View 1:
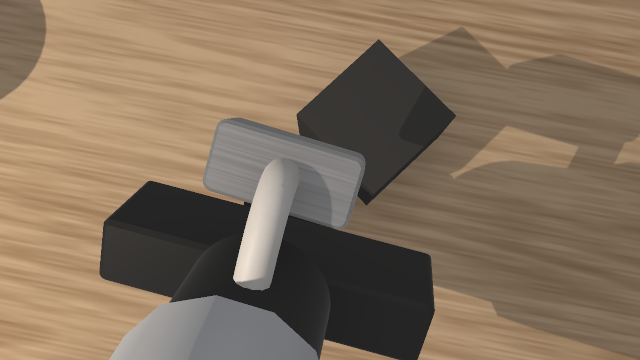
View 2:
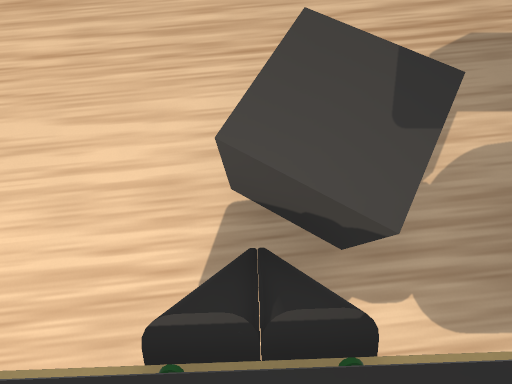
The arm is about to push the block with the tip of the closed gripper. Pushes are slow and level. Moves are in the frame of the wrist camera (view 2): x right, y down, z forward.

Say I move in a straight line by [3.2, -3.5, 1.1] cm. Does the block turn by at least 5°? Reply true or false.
true
